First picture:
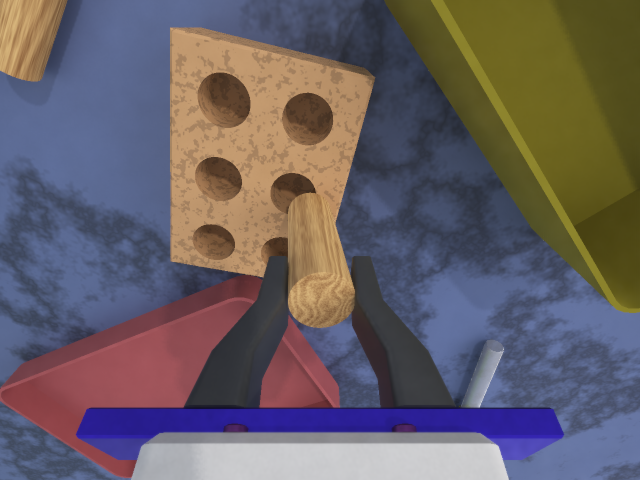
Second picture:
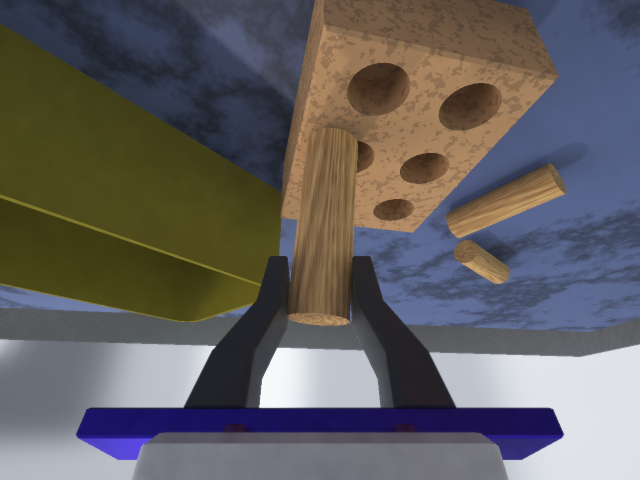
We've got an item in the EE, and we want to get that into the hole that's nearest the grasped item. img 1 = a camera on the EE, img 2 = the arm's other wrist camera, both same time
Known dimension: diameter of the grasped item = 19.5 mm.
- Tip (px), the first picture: [309, 213]
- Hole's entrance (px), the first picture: [293, 194]
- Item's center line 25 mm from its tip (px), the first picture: [313, 237]
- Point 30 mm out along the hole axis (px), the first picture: [287, 227]
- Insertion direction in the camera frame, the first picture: [0.00, -0.52, 0.85]
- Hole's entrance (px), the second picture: [349, 158]
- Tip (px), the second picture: [332, 145]
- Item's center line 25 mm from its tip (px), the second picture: [327, 202]
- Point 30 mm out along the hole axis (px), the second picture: [352, 221]
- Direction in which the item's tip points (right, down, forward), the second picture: [0.08, -0.92, 0.39]
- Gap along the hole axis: 1.3 mm
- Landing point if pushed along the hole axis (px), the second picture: [332, 143]
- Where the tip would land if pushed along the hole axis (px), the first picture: [309, 211]
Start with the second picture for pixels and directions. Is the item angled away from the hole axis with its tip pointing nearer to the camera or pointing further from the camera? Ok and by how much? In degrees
4° nearer
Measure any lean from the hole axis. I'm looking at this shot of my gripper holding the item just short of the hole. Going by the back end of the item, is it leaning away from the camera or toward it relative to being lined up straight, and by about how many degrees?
Away from the camera, 4°
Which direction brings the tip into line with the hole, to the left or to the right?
Right
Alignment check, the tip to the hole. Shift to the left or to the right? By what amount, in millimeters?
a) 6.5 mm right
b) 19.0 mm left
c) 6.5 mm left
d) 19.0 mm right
a
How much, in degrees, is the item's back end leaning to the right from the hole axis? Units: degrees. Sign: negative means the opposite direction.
-5
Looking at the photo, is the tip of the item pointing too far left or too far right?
It's pointing too far right.
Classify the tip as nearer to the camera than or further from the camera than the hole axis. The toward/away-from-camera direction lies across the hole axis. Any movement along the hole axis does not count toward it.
Nearer
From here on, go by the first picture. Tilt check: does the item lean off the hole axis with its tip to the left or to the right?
Left
